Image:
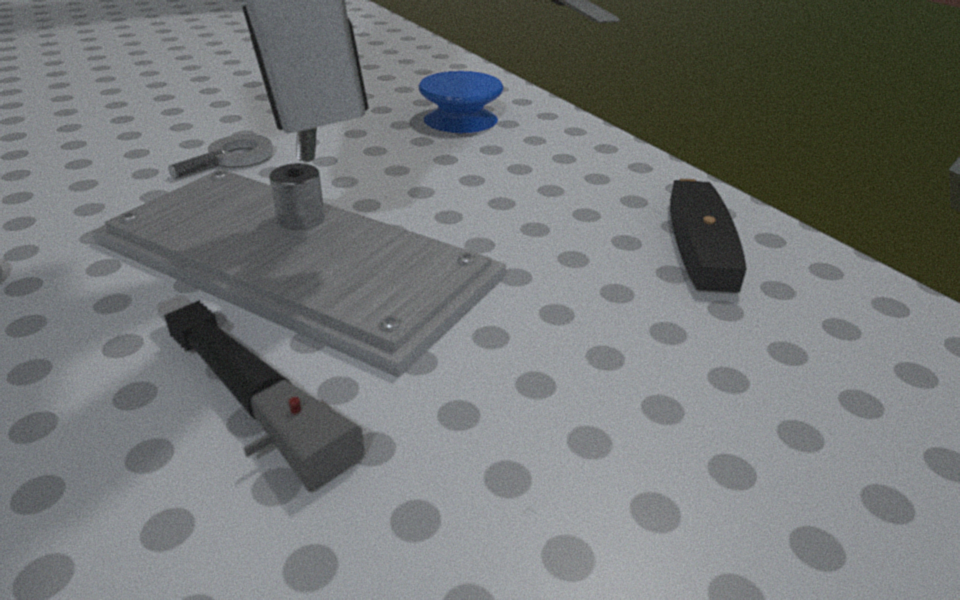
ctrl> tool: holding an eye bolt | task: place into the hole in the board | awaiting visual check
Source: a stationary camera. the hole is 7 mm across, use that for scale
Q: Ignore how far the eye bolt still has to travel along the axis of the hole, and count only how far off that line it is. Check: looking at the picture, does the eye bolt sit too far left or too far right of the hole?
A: Too far right
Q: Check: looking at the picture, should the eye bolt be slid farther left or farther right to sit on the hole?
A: Farther left
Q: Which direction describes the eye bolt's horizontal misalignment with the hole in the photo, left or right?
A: Right
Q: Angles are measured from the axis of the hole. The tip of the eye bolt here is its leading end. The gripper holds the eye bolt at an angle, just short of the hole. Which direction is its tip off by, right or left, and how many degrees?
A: Left, 8.0 degrees
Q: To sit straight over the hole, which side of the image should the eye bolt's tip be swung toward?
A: Right
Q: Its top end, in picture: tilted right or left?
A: right
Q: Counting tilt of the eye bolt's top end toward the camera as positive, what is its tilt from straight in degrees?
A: 15.9°
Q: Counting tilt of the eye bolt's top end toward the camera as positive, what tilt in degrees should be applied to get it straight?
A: -15.9°
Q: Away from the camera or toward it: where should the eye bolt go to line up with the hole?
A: Away from it
